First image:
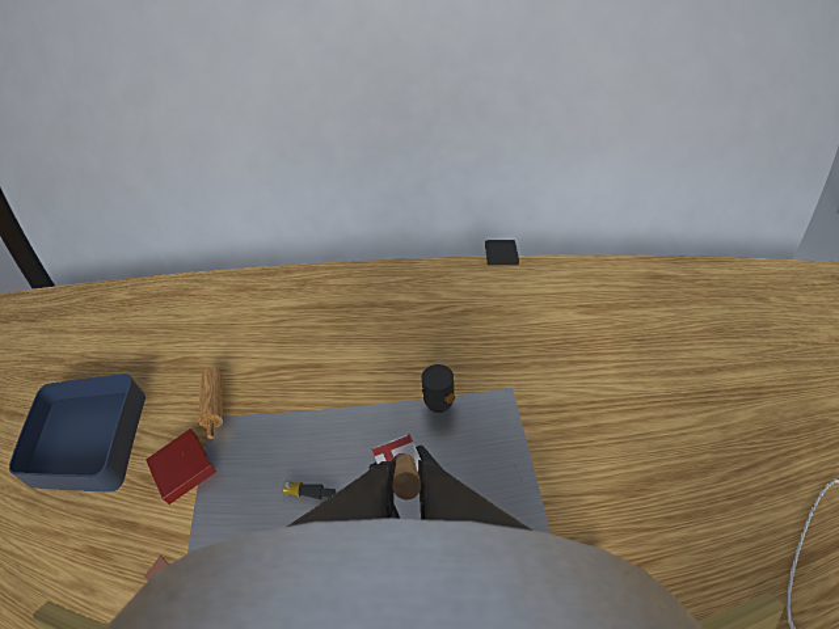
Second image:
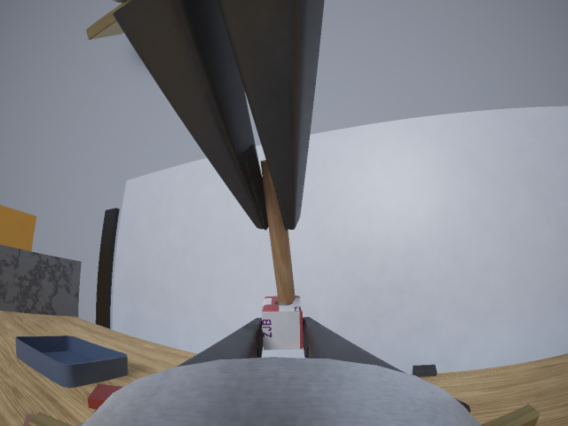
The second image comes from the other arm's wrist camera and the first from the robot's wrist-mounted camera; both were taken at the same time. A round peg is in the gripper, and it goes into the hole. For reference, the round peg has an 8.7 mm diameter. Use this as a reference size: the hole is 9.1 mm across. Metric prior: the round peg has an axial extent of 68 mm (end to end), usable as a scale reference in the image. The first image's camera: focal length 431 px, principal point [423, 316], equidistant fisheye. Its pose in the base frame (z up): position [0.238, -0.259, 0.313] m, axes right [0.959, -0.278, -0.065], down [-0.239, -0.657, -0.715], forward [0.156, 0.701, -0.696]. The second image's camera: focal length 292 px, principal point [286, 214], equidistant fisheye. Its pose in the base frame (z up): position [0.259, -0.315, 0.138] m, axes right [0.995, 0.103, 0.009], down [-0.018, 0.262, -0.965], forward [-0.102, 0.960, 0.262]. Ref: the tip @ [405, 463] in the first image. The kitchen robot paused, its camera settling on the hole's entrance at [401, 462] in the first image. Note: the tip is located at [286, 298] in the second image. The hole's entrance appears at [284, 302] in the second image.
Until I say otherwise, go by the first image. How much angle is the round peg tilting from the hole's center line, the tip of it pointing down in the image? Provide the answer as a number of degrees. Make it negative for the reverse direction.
-15
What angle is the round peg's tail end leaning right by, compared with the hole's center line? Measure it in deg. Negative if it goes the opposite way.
1
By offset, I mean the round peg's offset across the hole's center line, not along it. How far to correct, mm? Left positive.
1.8 mm
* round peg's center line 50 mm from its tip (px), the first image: [406, 477]
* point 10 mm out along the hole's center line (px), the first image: [401, 458]
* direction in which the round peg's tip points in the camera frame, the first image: [-0.04, 0.24, 0.97]
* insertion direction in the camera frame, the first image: [-0.02, 0.48, 0.88]
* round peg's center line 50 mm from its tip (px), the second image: [275, 201]
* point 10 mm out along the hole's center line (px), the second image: [283, 283]
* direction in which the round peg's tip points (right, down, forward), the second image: [0.10, 0.95, 0.29]
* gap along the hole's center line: 2.5 mm
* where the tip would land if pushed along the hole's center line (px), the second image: [286, 303]
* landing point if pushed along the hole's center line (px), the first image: [405, 464]
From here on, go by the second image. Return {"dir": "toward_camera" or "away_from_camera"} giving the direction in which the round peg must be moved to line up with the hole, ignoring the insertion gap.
{"dir": "away_from_camera"}
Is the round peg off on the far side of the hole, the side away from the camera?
No
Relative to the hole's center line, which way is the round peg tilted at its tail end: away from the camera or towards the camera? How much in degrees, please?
towards, 15°
